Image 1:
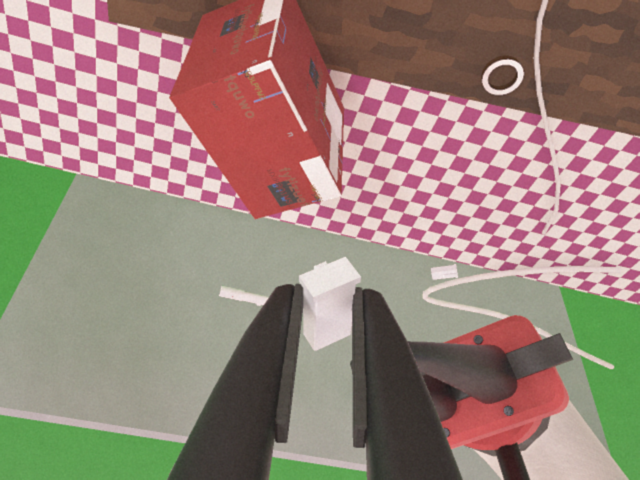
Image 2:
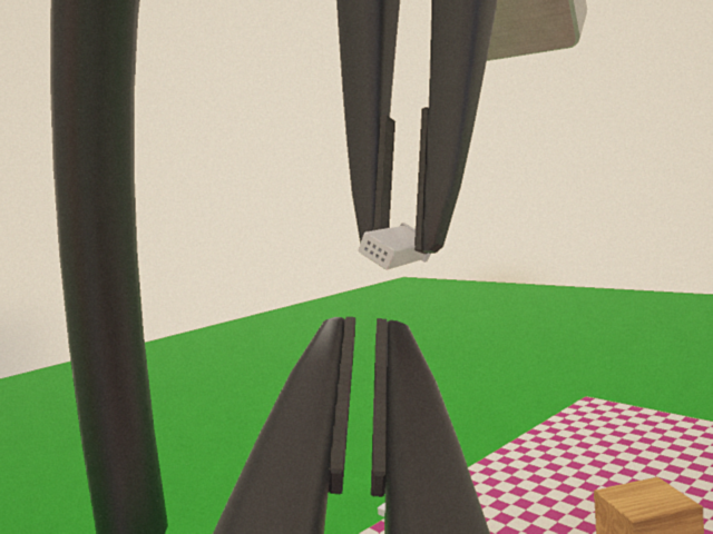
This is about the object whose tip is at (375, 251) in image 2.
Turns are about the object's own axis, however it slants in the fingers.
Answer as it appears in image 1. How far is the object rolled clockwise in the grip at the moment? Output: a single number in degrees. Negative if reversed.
-32

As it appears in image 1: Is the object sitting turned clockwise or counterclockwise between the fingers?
Counterclockwise

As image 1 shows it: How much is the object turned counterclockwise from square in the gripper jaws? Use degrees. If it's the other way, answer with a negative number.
32
